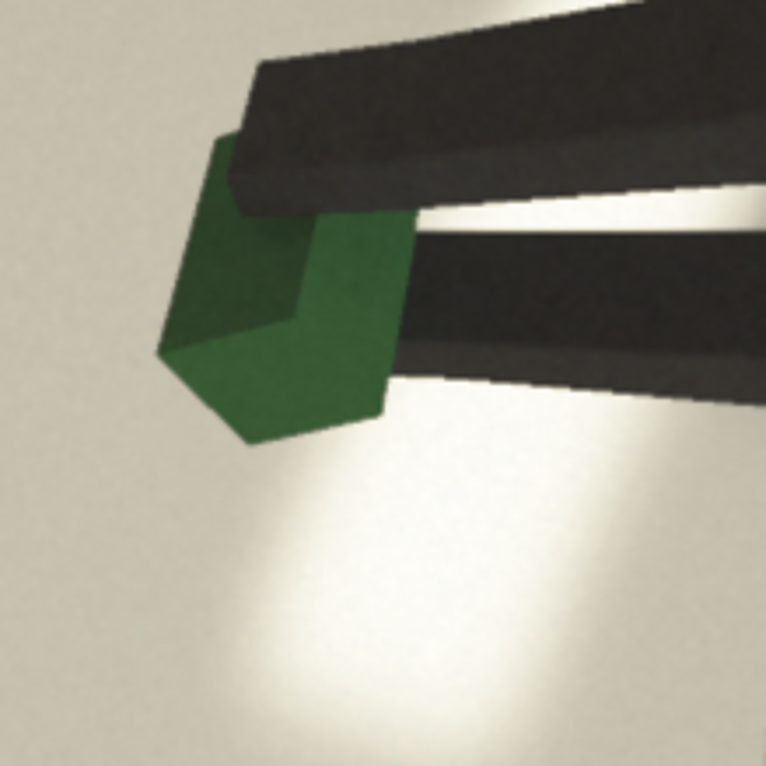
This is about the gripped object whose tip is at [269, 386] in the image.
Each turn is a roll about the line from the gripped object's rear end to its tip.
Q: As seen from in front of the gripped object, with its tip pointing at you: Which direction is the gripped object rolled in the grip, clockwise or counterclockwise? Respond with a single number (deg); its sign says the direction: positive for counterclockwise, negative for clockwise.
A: 18

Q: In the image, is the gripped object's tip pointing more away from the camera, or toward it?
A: toward

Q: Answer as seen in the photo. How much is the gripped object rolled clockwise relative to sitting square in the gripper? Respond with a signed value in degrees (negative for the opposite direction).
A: -18

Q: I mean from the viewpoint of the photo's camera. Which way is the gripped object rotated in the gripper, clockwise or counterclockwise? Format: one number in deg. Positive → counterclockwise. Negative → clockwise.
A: 18
